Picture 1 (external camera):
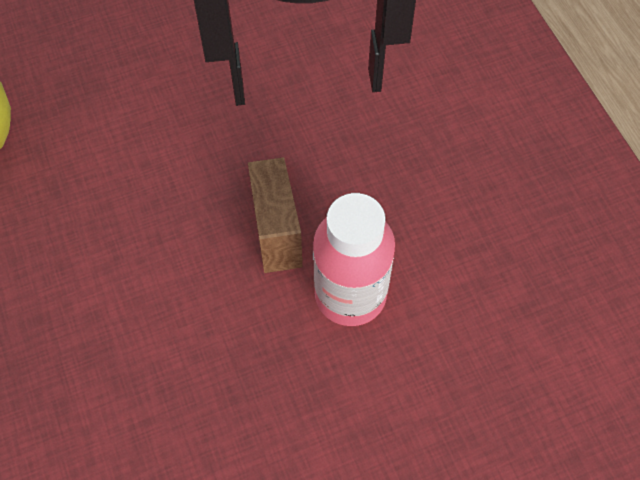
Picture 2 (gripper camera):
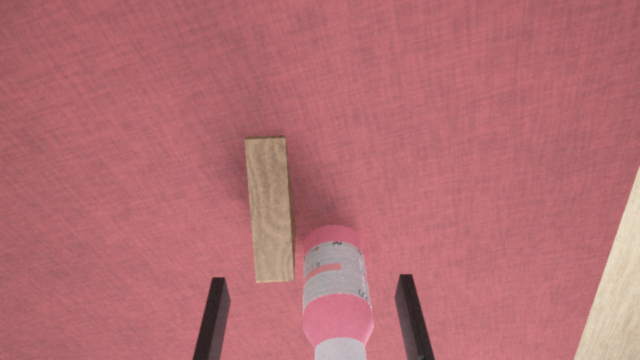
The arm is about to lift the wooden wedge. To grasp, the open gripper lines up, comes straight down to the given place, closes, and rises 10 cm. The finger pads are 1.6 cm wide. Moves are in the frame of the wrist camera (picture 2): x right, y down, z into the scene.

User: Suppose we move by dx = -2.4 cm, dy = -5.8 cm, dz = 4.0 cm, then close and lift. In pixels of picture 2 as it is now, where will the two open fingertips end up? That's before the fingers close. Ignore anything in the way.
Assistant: (199, 148) and (331, 147)

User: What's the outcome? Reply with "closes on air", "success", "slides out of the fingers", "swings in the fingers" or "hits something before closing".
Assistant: closes on air
